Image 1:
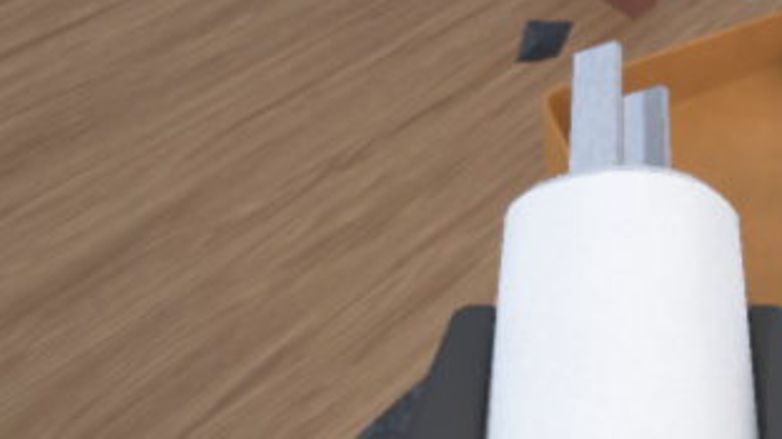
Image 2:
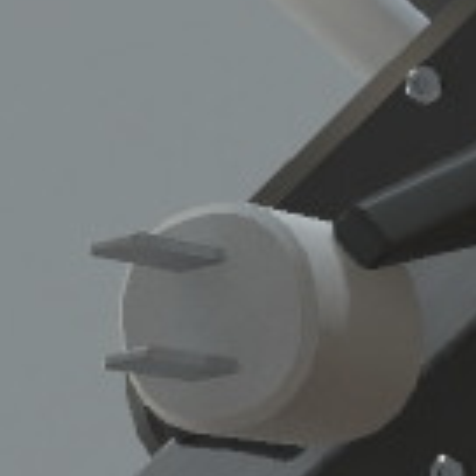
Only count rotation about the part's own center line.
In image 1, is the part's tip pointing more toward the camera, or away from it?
away

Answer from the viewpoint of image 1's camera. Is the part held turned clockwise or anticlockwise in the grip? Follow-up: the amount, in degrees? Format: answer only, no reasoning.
anticlockwise, 30°

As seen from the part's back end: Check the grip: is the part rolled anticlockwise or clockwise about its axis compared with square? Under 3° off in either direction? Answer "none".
anticlockwise

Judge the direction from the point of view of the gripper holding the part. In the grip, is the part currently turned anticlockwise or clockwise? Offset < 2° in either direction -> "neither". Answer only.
anticlockwise
